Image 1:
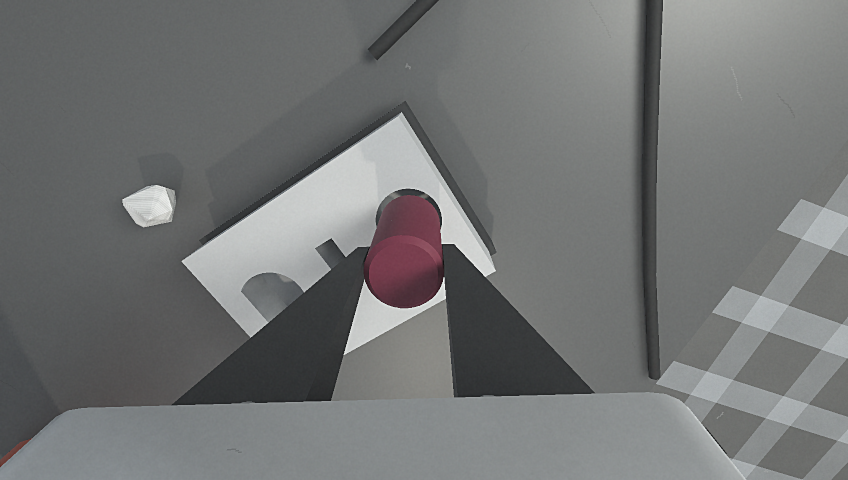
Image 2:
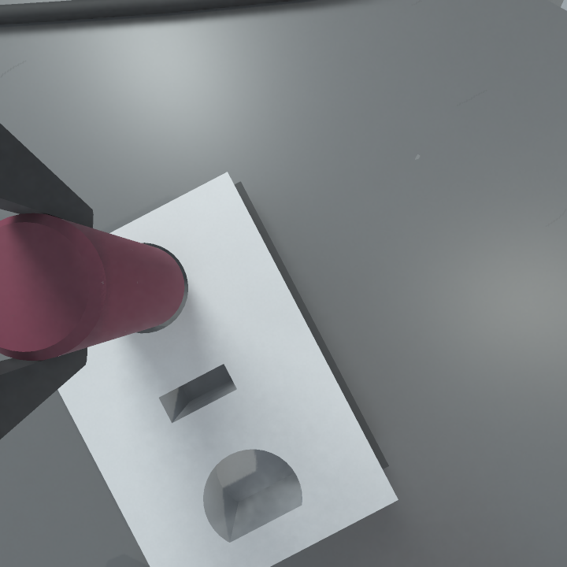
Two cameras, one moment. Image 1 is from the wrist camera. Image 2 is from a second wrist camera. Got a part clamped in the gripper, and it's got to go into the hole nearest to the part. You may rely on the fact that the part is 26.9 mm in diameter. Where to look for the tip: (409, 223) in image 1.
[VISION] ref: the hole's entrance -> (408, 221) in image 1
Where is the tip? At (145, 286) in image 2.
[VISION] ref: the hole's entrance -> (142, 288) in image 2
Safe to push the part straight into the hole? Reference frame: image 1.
Yes. It's lined up and straight, so push it straight in.
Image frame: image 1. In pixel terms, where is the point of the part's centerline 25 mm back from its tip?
(407, 242)
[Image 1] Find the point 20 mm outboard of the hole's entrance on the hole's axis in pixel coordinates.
(406, 236)
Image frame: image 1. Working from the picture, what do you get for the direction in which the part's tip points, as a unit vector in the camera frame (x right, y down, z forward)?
[0.01, -0.35, 0.94]
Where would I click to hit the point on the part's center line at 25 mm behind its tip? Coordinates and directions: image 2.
(108, 286)
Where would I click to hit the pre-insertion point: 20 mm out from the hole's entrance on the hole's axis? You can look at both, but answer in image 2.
(114, 288)
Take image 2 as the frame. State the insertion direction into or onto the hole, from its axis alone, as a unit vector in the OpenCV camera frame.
[0.00, 0.00, 1.00]
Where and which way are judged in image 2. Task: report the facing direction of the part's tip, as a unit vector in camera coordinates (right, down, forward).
[0.00, 0.00, 1.00]
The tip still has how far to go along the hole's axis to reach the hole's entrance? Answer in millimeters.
0 mm
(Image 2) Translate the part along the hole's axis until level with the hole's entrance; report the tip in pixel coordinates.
(145, 286)
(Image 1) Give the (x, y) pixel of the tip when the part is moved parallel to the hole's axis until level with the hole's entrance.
(409, 222)
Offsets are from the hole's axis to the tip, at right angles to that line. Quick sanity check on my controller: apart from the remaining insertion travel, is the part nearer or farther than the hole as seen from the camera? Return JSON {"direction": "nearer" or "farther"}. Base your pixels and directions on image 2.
{"direction": "nearer"}
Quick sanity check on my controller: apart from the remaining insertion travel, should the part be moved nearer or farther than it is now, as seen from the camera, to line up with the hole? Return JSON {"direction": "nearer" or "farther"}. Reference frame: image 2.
{"direction": "farther"}
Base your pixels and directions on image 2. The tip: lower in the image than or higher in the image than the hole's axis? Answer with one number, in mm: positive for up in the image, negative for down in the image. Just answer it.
0
